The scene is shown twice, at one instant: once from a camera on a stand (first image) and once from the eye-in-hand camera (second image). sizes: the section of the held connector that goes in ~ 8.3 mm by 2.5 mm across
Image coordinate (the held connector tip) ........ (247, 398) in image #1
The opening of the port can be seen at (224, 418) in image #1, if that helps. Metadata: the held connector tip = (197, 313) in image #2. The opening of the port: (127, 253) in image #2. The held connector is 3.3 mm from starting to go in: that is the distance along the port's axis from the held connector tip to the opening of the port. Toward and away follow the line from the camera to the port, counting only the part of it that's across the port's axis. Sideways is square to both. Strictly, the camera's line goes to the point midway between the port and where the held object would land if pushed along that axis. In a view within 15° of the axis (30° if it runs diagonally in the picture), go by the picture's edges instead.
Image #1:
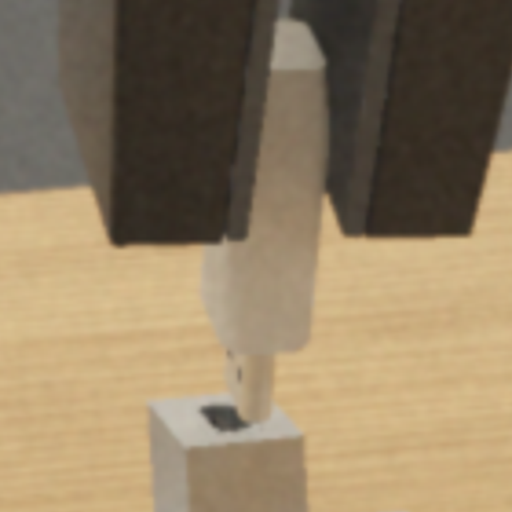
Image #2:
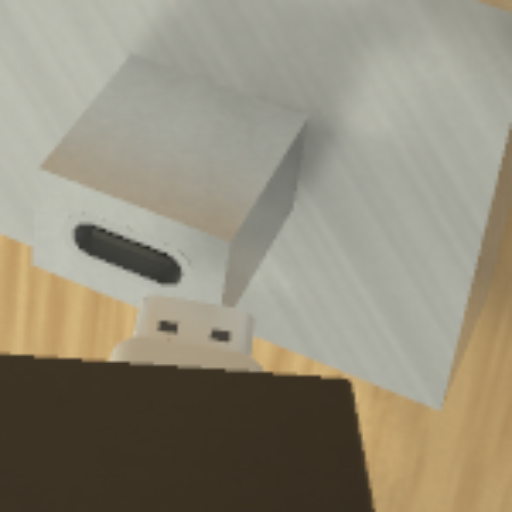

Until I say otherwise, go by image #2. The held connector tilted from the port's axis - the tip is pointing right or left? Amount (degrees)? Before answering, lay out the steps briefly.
Tip at (197, 313)
10 mm back along its center line: (181, 414)
If it were straight, that would be at (137, 409)
The difference has a component of 39.0 px right
At about 15.38 px/mm, that's 39.0 / 15.38 = 2.5 mm
Its back end leans asin(2.5 / 10) = 14° that way, so its tip points left
Answer: left, 14°

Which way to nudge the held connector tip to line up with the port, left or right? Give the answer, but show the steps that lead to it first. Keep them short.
Tip at (197, 313), port at (127, 253)
Gap along the axis ≈ 3.3 mm
Pushed straight in, it lands at (215, 283)
Its miss has a component of 90.1 px right
Scale that way ≈ 13.82 px/mm
Offset = 90.1 / 13.82 = 6.5 mm
Answer: left

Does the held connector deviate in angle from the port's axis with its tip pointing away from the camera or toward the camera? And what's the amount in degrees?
away, 9°
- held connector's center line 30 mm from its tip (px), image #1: (277, 63)
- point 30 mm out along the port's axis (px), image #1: (204, 54)
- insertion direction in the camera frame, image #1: [0.01, 0.96, 0.29]
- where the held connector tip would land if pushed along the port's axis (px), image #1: (249, 438)

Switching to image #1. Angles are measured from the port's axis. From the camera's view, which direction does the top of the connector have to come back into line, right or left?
Left

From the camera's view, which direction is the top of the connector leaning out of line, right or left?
Right

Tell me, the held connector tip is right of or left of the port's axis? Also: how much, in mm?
right, 1.8 mm
